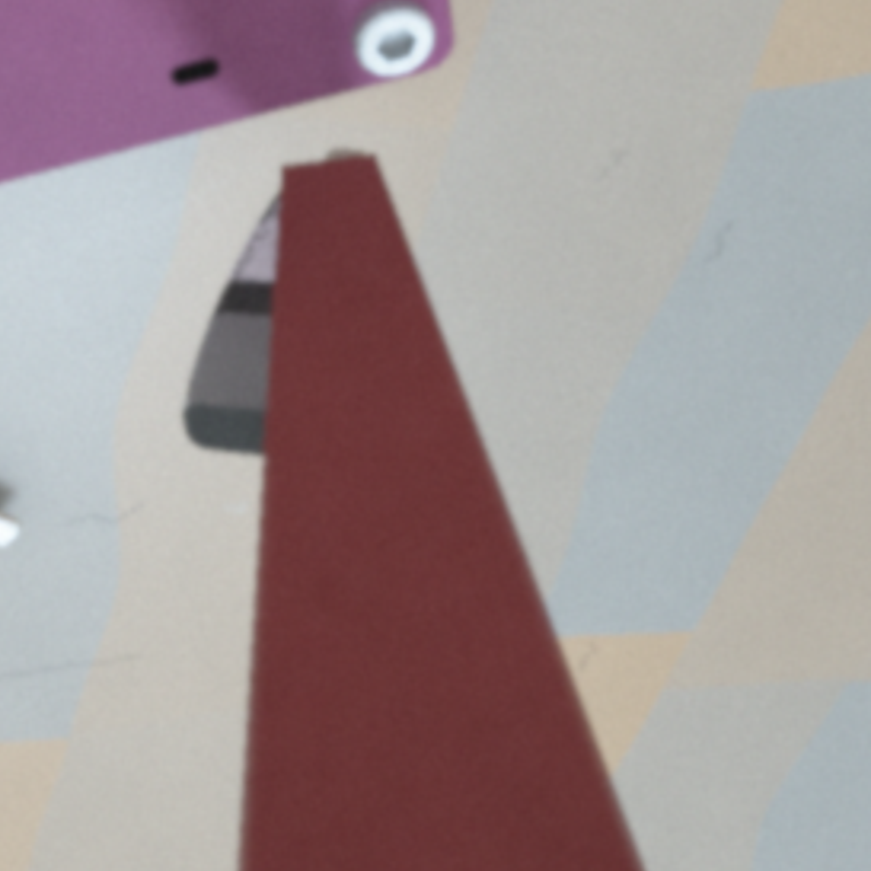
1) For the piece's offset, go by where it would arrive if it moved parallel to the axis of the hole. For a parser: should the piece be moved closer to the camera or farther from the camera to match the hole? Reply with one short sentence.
It should be moved closer to the camera.
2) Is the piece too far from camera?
Yes
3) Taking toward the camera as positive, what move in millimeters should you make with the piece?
13 mm
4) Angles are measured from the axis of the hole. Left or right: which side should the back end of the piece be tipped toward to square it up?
Right
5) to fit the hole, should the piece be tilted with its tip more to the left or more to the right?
left
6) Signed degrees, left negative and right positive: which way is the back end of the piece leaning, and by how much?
-24.9°
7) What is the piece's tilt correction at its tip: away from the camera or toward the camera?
The tip needs 12.7° toward the camera.
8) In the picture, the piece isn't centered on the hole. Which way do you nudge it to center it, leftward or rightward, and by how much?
Leftward, 10 mm
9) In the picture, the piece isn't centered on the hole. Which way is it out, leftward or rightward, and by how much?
Rightward, 10 mm
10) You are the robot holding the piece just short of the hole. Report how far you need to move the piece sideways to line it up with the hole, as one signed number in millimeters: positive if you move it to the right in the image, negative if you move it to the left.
-10 mm
